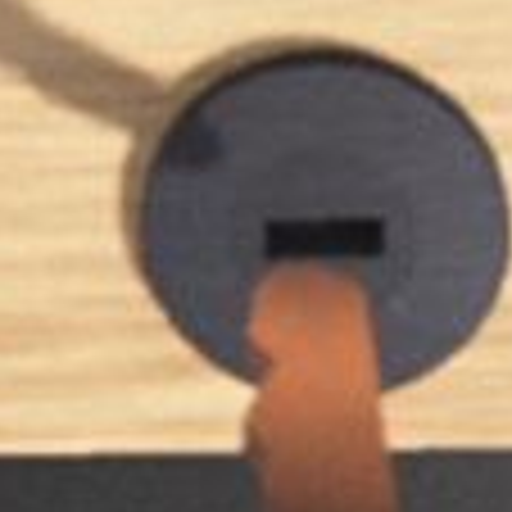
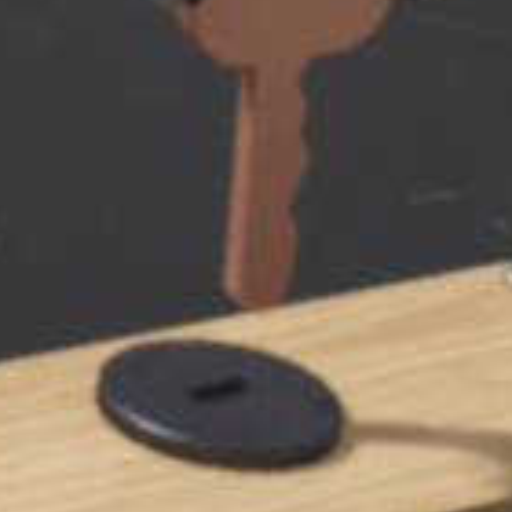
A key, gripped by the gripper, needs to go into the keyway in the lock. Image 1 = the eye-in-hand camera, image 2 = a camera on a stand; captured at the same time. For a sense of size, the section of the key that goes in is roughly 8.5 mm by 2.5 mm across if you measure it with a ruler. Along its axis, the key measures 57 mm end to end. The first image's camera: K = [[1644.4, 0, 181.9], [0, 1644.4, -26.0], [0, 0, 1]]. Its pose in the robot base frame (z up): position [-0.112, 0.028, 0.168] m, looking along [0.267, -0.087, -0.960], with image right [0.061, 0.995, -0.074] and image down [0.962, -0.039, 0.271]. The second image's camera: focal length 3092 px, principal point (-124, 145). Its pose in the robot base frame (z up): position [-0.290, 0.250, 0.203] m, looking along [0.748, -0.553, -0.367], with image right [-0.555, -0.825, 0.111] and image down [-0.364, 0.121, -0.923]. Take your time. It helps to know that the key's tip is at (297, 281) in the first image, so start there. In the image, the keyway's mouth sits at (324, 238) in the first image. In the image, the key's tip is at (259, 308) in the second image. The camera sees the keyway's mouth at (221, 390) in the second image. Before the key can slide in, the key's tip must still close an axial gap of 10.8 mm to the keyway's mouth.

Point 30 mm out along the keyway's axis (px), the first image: (328, 457)
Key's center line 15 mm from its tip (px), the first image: (307, 406)
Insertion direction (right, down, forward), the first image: [0.07, -0.27, 0.96]
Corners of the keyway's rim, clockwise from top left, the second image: (181, 391), (243, 378), (261, 390), (199, 403)
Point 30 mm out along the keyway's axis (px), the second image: (263, 147)
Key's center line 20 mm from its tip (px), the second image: (274, 141)
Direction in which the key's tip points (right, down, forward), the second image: [-0.04, 0.94, 0.34]
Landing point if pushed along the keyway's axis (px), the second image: (244, 394)
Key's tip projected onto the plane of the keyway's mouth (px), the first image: (298, 216)
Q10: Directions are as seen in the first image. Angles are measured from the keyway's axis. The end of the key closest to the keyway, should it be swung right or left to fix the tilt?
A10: It should be swung right.
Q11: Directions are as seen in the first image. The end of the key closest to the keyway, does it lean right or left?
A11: It leans left.
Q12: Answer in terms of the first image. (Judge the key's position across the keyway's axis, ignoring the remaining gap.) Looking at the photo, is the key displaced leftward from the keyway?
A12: Yes
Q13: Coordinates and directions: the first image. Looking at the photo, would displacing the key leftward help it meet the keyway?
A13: No
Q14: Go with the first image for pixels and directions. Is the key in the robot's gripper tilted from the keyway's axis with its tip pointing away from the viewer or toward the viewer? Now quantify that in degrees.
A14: 4° toward
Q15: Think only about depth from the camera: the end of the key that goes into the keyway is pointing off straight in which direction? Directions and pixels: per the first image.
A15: Toward the camera
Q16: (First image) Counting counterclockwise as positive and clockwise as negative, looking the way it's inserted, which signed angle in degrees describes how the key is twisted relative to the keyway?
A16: -4°
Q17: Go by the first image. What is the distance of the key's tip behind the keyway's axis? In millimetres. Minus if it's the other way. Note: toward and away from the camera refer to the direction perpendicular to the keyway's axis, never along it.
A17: -1.8
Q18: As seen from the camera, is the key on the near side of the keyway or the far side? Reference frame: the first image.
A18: near
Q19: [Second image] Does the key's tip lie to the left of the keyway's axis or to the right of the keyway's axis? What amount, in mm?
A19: 2.6 mm right
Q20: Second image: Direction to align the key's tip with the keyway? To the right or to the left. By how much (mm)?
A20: 2.6 mm left
